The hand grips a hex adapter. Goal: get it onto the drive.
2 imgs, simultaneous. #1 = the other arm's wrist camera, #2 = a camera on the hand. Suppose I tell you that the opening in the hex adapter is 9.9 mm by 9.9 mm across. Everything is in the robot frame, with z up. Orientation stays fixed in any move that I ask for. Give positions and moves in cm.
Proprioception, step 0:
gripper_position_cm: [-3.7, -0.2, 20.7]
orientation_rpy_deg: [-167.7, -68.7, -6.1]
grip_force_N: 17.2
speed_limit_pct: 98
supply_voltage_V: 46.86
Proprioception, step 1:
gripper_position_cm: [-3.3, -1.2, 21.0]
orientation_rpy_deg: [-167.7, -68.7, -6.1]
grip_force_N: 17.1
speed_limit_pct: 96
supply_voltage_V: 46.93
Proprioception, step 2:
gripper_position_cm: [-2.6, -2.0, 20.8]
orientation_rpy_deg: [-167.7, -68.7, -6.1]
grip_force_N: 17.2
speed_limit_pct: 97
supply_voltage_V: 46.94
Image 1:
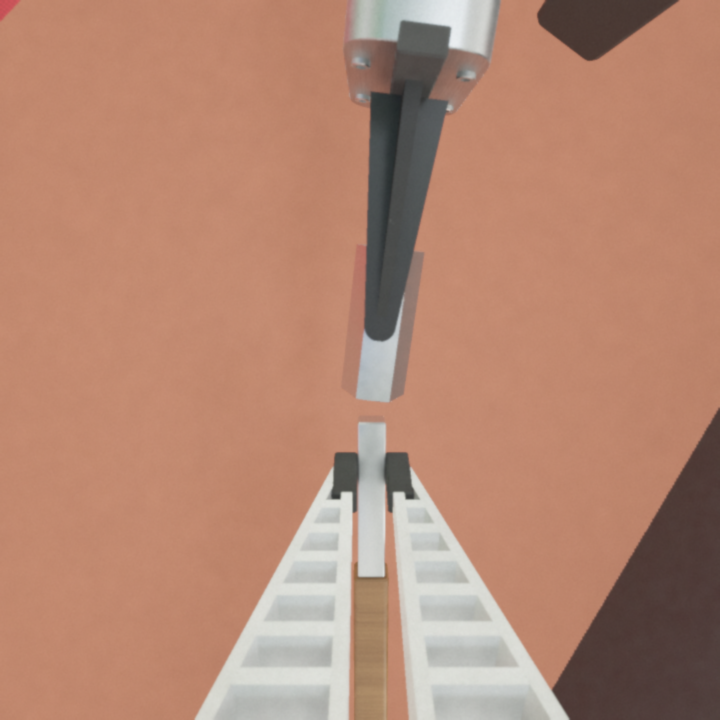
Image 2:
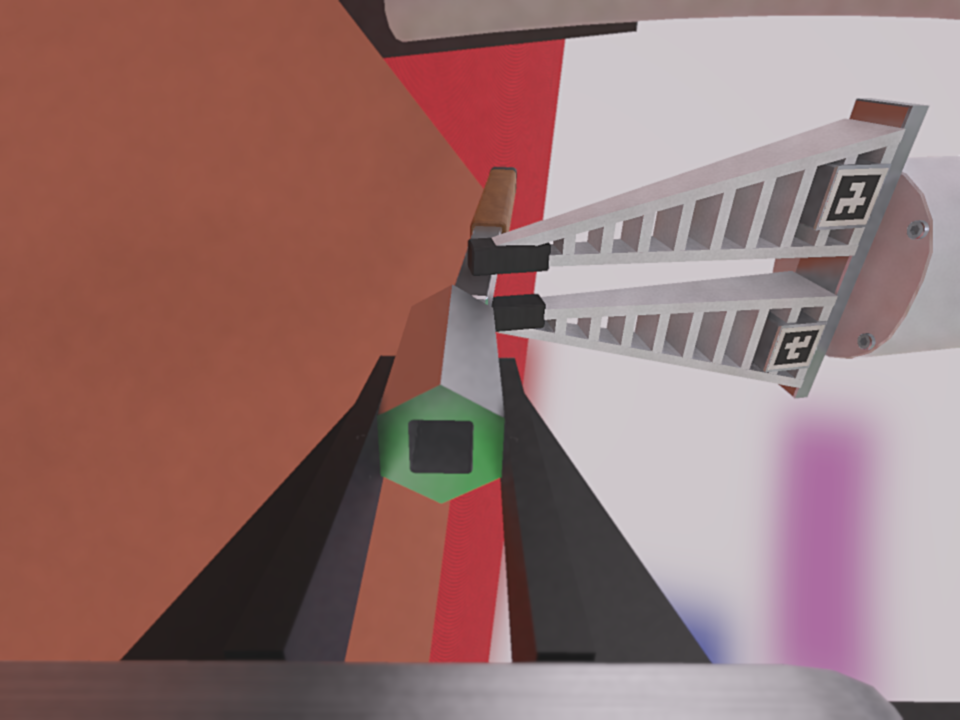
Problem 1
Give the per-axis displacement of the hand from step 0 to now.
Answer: [1.1, -1.8, 0.1]
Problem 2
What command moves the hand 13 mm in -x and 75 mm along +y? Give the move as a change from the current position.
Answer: [-1.3, 7.5, 0.0]
